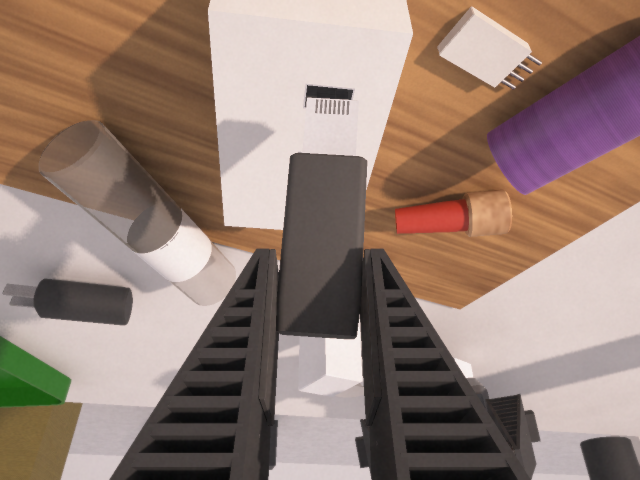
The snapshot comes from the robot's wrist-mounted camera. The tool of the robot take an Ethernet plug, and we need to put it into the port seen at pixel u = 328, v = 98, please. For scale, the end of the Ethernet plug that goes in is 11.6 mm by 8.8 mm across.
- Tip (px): (332, 106)
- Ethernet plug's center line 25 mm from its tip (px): (325, 208)
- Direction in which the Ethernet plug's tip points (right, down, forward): [0.07, -0.96, 0.26]
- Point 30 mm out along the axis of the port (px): (329, 183)
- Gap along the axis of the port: 14.0 mm
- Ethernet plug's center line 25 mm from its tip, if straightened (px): (334, 187)
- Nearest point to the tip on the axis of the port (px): (329, 135)
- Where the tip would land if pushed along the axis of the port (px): (331, 69)
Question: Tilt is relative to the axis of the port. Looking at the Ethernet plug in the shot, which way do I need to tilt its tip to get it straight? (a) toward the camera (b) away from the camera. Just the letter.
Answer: b
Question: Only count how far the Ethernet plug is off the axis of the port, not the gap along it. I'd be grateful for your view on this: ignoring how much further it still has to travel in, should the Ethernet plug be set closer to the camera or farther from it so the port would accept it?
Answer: farther
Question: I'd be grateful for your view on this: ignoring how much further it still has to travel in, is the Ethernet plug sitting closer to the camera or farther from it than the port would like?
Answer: closer
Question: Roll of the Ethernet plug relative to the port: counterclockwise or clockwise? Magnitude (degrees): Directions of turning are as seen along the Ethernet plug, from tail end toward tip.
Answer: Counterclockwise, 7 degrees
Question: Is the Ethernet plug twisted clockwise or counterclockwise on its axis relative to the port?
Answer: Counterclockwise
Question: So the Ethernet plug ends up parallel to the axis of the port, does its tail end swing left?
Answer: No
